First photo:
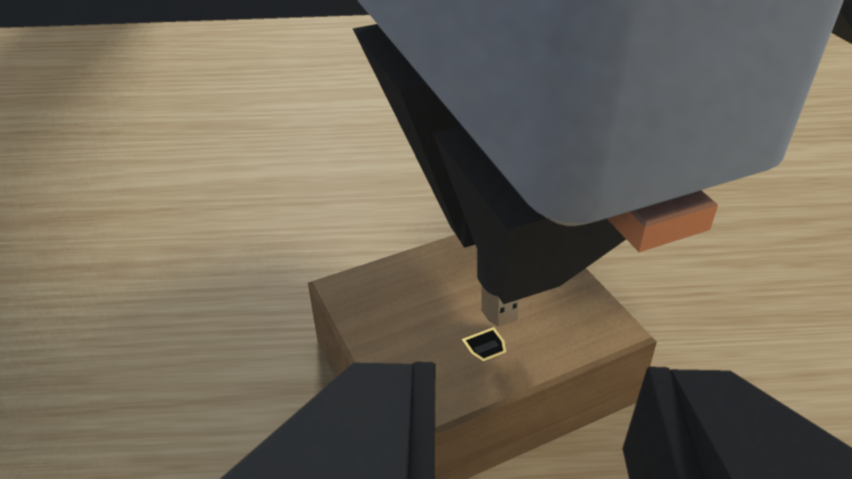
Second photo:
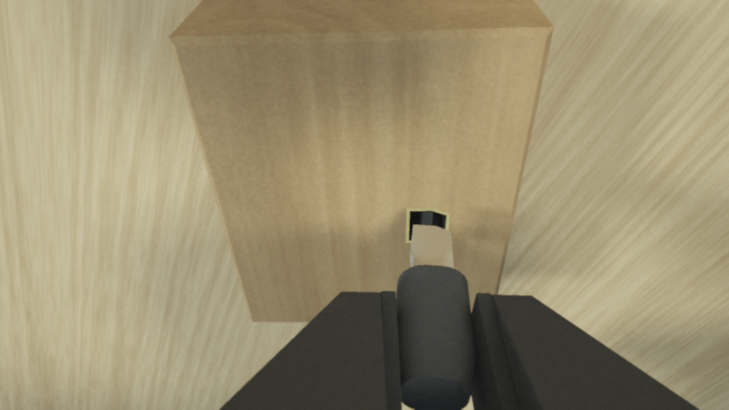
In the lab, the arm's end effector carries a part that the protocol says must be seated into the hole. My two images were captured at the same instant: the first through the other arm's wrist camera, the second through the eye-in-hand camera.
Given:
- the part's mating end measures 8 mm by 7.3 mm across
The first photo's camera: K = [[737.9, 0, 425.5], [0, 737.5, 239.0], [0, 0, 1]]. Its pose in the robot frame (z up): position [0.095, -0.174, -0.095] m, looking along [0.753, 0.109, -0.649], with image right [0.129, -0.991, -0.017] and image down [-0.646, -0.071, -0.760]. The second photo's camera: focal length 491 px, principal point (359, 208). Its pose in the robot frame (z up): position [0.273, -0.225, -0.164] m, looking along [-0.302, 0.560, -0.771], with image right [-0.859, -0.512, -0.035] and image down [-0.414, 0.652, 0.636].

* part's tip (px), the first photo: (501, 315)
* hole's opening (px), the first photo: (486, 344)
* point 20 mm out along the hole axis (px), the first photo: (489, 291)
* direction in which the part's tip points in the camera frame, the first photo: [0.04, 0.79, 0.61]
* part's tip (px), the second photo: (430, 240)
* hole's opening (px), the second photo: (427, 225)
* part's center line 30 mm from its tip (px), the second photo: (434, 377)
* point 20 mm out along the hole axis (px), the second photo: (435, 297)
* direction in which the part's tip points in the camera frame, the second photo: [0.09, -0.63, 0.77]
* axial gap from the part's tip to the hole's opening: 9 mm
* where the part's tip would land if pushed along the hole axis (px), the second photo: (427, 210)
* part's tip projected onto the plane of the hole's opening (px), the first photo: (499, 338)

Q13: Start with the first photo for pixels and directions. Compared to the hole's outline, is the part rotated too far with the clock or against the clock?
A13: with

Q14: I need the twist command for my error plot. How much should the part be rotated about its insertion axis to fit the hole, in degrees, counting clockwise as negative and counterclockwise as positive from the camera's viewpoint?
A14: 3.0°

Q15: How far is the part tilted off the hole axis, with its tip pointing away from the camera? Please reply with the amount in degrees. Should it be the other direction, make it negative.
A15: -2.7

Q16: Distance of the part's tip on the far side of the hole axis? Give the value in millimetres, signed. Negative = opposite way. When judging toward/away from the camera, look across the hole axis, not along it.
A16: +2

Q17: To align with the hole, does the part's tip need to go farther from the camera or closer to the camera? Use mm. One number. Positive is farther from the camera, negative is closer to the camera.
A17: -2
